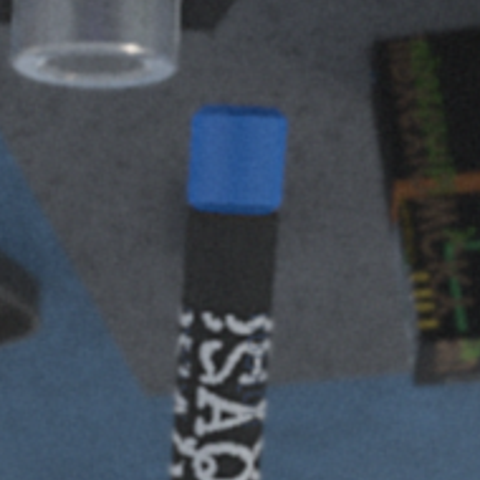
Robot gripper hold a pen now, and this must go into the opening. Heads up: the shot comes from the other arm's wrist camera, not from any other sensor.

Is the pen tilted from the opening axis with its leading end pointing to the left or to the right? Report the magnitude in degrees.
1 degree right
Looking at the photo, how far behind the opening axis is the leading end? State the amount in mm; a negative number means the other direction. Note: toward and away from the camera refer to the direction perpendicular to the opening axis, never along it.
2.5
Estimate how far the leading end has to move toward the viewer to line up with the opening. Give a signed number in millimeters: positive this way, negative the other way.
2.5
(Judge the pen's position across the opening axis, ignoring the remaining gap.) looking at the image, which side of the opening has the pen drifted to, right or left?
right
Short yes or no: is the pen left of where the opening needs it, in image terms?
No
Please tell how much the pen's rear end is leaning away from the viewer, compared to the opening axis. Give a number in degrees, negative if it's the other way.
10
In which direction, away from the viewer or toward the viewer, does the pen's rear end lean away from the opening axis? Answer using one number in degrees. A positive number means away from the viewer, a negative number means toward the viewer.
10
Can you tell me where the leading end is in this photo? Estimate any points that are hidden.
(240, 106)
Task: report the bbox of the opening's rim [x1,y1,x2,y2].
[43, 55, 145, 81]
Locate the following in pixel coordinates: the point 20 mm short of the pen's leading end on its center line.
(226, 304)
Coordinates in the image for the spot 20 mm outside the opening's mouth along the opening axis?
(87, 271)
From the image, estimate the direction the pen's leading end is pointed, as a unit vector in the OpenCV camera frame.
[0.04, -0.98, -0.17]
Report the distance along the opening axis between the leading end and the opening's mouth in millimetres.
3.0 mm
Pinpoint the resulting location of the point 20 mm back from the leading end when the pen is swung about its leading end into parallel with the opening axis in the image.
(233, 307)
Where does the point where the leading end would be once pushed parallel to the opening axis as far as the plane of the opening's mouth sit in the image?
(241, 77)
